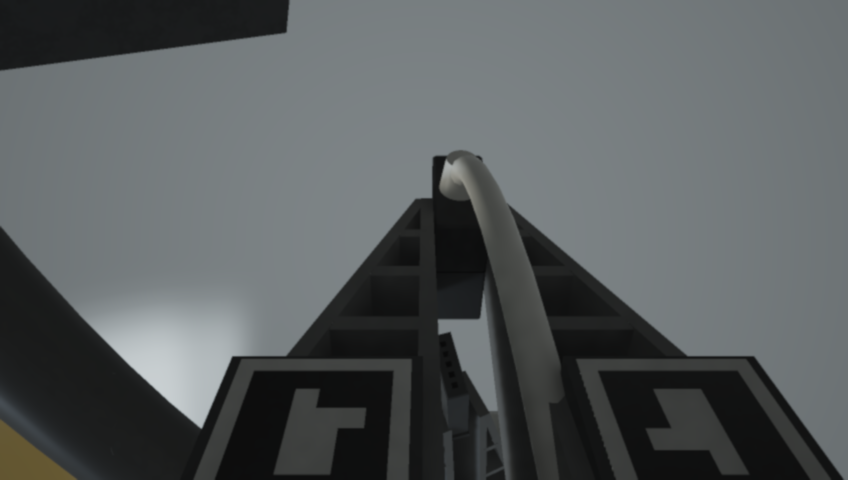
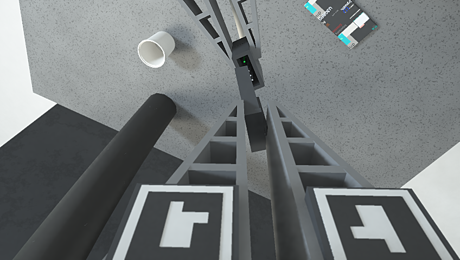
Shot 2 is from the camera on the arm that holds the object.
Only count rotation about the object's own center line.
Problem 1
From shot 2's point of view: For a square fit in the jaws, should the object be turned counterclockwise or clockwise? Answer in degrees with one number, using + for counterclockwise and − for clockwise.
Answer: -11

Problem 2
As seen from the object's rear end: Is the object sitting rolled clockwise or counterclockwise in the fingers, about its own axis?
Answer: Counterclockwise

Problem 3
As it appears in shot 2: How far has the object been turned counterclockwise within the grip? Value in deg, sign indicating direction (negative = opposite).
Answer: 11
